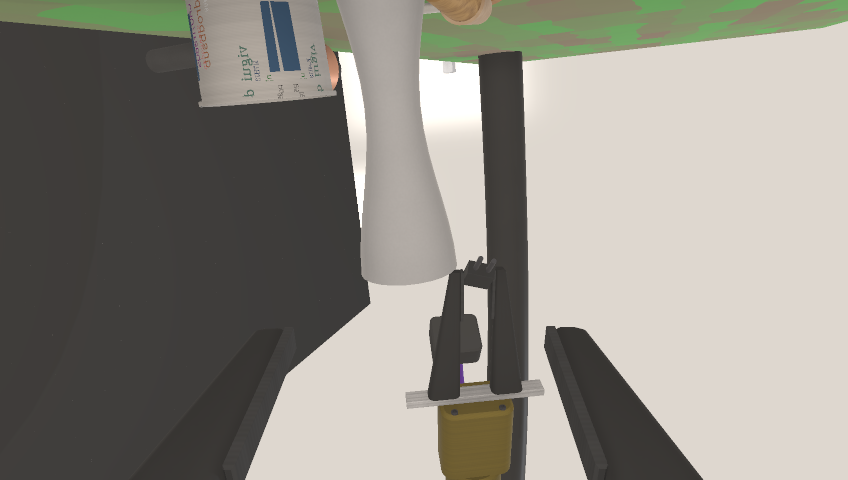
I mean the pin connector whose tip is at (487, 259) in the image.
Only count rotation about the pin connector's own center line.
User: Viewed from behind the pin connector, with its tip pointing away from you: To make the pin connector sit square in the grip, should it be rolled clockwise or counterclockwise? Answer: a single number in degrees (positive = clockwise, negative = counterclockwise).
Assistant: 15.2

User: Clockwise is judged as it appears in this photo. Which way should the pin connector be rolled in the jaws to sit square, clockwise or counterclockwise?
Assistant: Counterclockwise

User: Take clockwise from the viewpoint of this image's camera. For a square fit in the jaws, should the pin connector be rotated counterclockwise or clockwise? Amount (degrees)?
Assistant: Counterclockwise, 15.2°
